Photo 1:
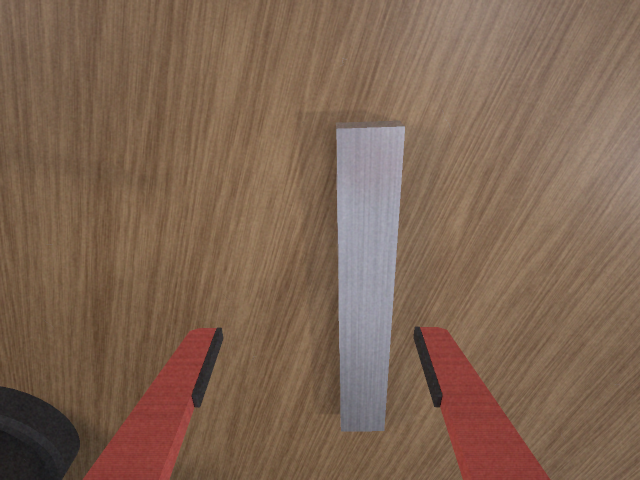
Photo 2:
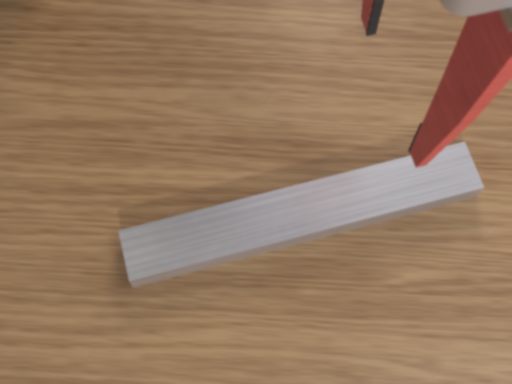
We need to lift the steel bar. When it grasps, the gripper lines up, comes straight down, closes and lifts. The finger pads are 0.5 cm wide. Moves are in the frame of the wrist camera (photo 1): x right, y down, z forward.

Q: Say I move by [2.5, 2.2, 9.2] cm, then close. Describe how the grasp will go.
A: It's held firmly, and lifts cleanly.

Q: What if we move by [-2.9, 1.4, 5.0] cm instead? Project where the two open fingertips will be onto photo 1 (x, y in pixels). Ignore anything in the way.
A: [185, 336] and [318, 336]

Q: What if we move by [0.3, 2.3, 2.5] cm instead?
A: [249, 376] and [406, 375]

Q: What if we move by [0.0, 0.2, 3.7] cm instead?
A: [246, 315] and [391, 314]

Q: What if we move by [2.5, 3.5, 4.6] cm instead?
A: [308, 386] and [445, 386]

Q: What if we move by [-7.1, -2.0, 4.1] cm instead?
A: [78, 261] and [219, 260]
